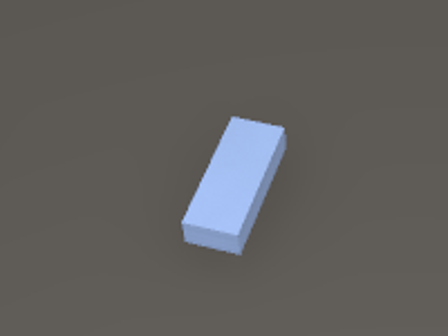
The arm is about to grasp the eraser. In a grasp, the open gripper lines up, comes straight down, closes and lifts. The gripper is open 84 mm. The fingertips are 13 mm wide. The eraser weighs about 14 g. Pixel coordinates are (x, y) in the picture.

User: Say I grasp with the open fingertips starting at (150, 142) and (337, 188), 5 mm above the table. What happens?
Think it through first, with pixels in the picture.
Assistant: Way in: clear.
The fingers overlap it by 8 mm from their tips.
Width at the pads: 23 mm
Once gripped, the pads press on it head-on.
Weight: about 14 g
Center of mass: (235, 183), 11 mm horizontally from the middle of where it's gripped
The pads can hold that.
Answer: It's held firmly, and lifts cleanly.
